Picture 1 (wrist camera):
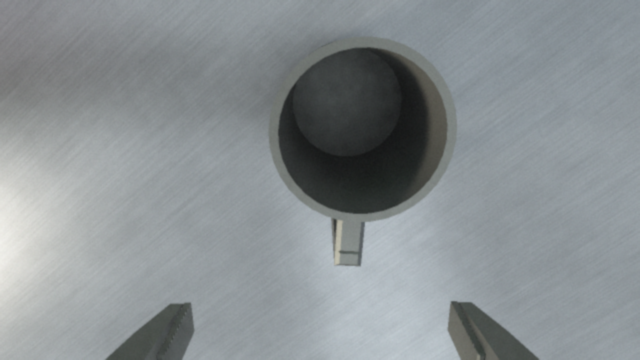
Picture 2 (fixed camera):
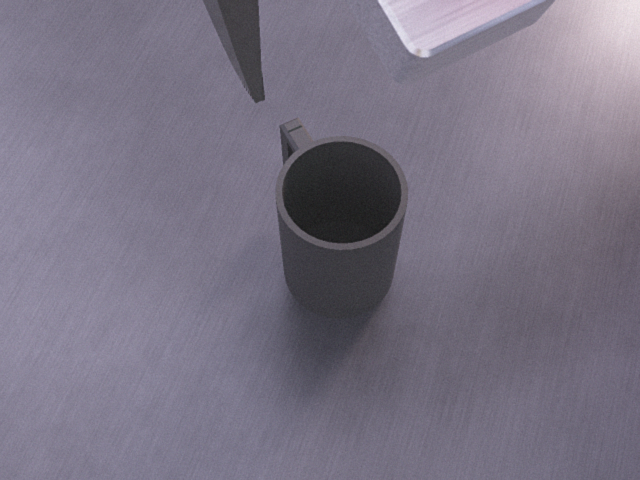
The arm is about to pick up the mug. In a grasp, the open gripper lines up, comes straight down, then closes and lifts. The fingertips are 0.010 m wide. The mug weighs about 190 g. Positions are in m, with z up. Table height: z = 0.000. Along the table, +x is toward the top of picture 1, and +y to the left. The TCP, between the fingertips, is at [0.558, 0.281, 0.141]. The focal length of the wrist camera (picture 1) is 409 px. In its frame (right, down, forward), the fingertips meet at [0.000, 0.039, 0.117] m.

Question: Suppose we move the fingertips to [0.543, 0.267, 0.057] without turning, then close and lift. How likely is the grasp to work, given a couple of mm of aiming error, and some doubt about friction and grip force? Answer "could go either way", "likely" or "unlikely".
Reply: likely

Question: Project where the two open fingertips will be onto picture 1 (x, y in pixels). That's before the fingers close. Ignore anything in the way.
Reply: [274, 235] and [422, 234]

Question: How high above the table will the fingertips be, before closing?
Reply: 0.057 m

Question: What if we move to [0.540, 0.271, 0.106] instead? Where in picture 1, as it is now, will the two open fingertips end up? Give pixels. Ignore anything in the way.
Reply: [253, 298] and [444, 297]

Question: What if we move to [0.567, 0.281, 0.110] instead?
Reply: [216, 240] and [424, 239]
